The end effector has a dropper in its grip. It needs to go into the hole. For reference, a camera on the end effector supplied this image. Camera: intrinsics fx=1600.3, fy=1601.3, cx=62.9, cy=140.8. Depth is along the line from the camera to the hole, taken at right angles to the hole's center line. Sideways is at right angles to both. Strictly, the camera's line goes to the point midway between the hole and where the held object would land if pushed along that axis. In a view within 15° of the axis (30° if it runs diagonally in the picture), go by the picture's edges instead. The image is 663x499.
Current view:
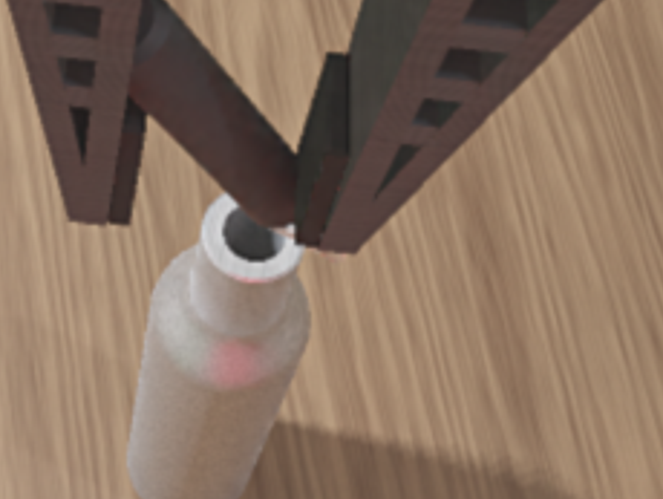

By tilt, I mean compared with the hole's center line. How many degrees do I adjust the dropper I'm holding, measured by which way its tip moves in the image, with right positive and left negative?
-25°

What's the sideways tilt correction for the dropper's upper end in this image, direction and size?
Right, 25°

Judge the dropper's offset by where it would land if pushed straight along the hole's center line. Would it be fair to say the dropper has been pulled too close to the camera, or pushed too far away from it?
pulled

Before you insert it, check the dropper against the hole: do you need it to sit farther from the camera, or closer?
Farther

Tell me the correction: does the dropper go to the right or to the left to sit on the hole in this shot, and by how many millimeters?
To the left, 9.7 millimeters
